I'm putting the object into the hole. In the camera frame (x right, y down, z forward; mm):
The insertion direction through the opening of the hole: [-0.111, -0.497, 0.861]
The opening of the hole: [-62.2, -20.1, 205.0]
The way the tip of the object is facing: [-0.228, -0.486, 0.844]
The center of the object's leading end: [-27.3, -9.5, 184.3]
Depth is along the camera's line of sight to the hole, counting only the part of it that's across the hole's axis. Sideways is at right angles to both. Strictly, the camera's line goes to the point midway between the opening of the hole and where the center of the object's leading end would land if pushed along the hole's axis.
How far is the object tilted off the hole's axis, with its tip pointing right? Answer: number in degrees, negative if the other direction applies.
-7
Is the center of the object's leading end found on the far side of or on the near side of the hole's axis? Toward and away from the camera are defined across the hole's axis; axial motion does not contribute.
Near side
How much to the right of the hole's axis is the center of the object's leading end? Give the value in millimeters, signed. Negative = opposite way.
30.5
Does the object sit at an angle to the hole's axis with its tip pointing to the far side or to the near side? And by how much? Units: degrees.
Far side, 2 degrees
